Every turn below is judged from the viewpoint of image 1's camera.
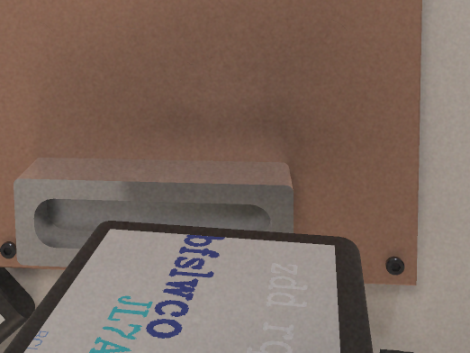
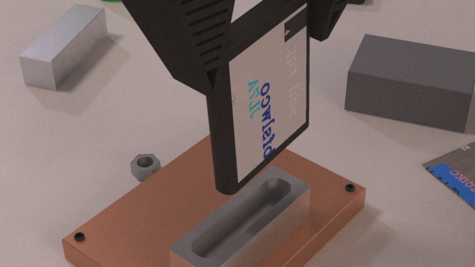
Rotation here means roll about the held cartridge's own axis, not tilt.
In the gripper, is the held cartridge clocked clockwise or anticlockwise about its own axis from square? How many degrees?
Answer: Anticlockwise, 4°
